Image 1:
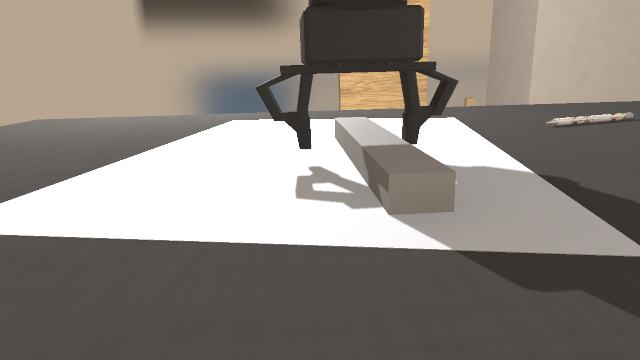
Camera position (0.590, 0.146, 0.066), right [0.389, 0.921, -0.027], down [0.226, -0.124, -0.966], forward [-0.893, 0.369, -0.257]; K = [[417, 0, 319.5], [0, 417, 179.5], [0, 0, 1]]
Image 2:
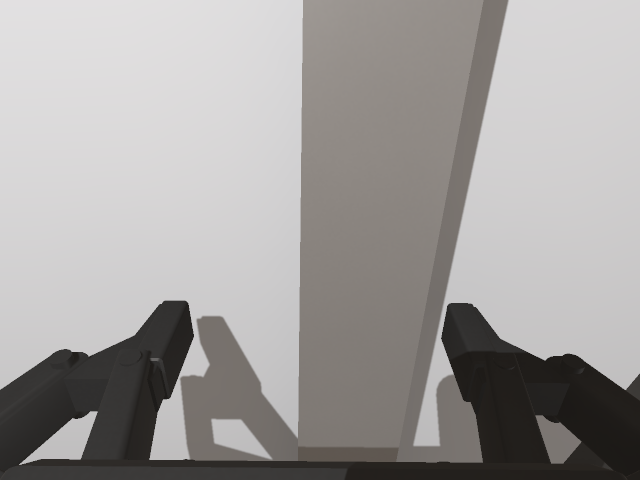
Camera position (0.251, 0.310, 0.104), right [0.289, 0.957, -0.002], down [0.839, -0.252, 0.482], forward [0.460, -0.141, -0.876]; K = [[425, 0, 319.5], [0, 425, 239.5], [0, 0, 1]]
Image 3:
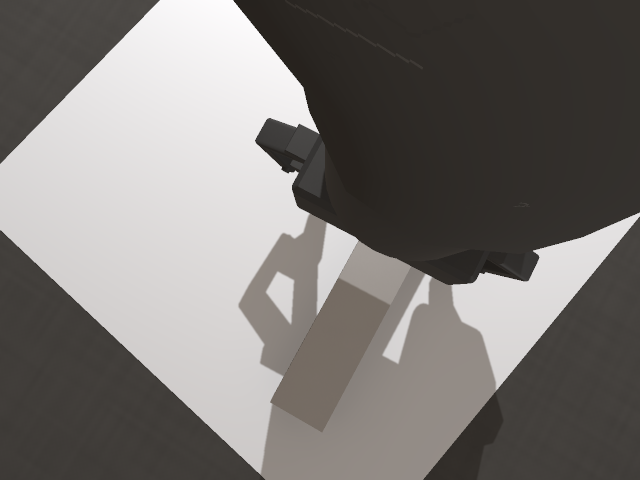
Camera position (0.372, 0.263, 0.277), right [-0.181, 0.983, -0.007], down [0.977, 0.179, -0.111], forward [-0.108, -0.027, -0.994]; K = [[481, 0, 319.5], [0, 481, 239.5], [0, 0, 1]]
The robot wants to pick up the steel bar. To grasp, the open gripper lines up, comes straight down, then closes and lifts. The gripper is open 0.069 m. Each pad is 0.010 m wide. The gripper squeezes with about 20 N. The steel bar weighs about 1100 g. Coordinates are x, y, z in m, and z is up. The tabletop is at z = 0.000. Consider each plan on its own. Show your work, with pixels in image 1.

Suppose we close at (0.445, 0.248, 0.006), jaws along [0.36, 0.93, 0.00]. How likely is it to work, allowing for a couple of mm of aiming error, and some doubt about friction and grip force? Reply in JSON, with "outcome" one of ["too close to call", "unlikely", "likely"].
Open fingertips: (330, 213) and (487, 208)
Their height above the table: 0.006 m
Way in: clear.
Between the pads: nothing. They close 0.006 m to the side of it.
Answer: {"outcome": "unlikely"}

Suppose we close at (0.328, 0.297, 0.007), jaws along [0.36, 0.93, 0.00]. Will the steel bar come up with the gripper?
Open fingertips: (325, 153) and (420, 150)
Their height above the table: 0.007 m
Way in: clear.
The fingers overlap it by 0.012 m from their tips.
Width at the pads: 0.031 m
Once gripped, the pads press on it head-on.
Weight: about 1100 g
Center of mass: (372, 148), 0.001 m horizontally from the middle of where it's gripped
The pads can hold that.
Answer: Yes.

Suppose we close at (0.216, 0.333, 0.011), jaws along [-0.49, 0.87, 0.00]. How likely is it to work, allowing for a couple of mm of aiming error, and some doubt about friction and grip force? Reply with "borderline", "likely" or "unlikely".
Open fingertips: (326, 129) and (365, 121)
Their height above the table: 0.011 m
Way in: clear.
The fingers overlap it by 0.008 m from their tips.
They meet a corner or a slope.
That's too steep for friction to hold.
Answer: unlikely

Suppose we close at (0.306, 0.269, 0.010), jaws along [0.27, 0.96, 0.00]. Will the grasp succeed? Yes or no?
Open fingertips: (279, 149) and (370, 144)
Their height above the table: 0.010 m
Way in: a finger hits the steel bar at (380, 133).
Answer: No

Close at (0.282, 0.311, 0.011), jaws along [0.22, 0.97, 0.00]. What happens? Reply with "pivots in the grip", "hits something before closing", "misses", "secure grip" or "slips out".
Open fingertips: (319, 139) and (399, 134)
Their height above the table: 0.011 m
Way in: clear.
The fingers overlap it by 0.009 m from their tips.
Width at the pads: 0.031 m
Once gripped, the pads press on it about 5° from head-on.
Weight: about 1100 g
Center of mass: (372, 148), 0.048 m horizontally from the middle of where it's gripped
That's more twist than the pads can resist.
Answer: pivots in the grip

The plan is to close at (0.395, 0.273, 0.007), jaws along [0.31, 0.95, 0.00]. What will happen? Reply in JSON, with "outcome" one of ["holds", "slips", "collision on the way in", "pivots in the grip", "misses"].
Open fingertips: (334, 178) and (454, 172)
Their height above the table: 0.007 m
Way in: clear.
The fingers overlap it by 0.012 m from their tips.
Width at the pads: 0.031 m
Once gripped, the pads press on it head-on.
Weight: about 1100 g
Center of mass: (372, 148), 0.072 m horizontally from the middle of where it's gripped
That's more twist than the pads can resist.
Answer: {"outcome": "pivots in the grip"}
